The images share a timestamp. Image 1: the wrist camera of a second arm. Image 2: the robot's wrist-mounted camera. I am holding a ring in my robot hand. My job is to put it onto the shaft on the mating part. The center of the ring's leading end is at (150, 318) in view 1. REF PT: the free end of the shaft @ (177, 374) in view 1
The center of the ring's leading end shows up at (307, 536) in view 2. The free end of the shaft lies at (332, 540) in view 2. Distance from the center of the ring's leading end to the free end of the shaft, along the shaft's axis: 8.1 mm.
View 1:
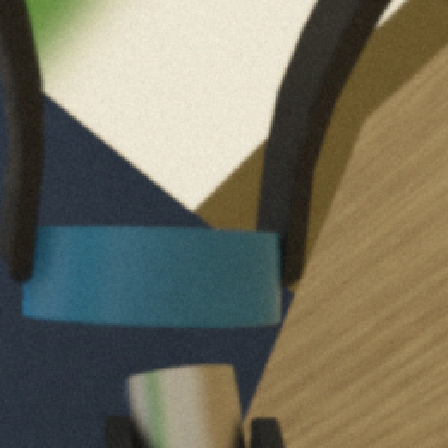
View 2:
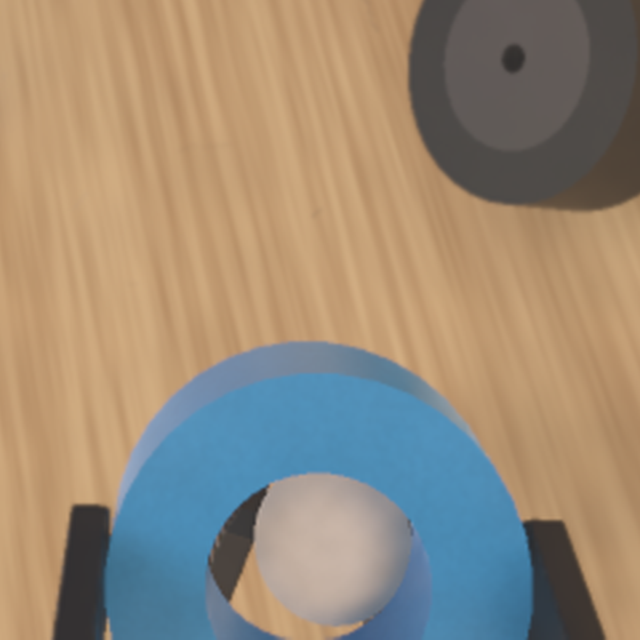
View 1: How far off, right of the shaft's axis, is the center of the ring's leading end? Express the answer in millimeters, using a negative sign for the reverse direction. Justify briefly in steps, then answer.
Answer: Leading end at (150, 318), shaft at (177, 374)
Gap along the axis ≈ 8.1 mm
Pushed straight on, it lands at (158, 377)
Its miss has a component of 19.0 px left
Scale that way ≈ 7.2 px/mm
Offset = 19.0 / 7.2 = 2.6 mm
So: -2.6
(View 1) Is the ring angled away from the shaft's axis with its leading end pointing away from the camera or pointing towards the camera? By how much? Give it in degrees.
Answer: 13 deg away
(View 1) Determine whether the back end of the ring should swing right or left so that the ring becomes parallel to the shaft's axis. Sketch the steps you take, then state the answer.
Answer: Leading end at (150, 318)
10 mm back along its center line: (151, 246)
If it were straight, that would be at (140, 249)
The difference has a component of 10.7 px right
At about 6.82 px/mm, that's 10.7 / 6.82 = 1.6 mm
Its back end leans asin(1.6 / 10) = 9° that way, so its leading end points left
So: Left
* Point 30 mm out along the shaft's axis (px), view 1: (147, 170)
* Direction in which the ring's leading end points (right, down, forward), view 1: [-0.02, 0.97, -0.24]
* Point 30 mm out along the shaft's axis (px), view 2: (338, 576)
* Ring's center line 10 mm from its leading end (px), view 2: (316, 578)
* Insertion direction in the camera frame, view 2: [0.08, 0.28, 0.96]
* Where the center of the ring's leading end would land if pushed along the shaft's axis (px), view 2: (307, 528)
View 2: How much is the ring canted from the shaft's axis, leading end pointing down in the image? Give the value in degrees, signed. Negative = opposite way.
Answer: -15
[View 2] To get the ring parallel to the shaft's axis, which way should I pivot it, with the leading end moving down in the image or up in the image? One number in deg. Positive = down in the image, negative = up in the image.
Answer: +15
